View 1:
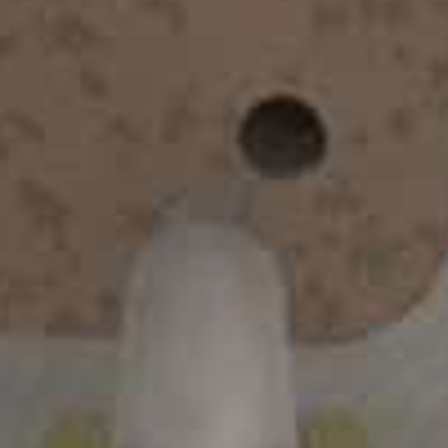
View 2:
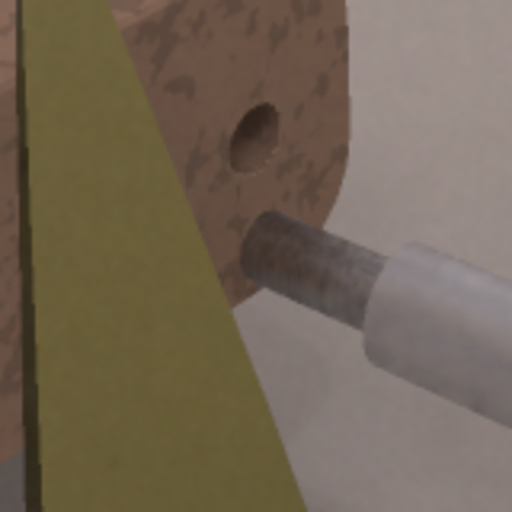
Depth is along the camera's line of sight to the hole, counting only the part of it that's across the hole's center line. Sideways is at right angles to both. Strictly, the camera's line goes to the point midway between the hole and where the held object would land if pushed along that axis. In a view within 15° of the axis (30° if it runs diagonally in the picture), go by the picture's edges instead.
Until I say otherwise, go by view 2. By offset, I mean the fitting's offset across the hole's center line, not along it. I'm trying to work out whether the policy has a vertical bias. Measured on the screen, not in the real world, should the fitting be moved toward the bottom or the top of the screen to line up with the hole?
Top
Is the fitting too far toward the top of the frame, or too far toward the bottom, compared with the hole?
Too far toward the bottom
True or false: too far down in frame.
True
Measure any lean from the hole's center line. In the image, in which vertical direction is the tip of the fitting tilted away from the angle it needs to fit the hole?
Down
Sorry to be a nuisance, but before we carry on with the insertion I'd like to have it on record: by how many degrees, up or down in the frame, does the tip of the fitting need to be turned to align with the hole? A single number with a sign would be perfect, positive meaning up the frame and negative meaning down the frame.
+5°
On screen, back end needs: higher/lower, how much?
Lower, 5°
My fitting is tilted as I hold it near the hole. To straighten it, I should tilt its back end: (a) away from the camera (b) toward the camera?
b
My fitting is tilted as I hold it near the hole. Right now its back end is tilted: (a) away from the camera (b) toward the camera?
a
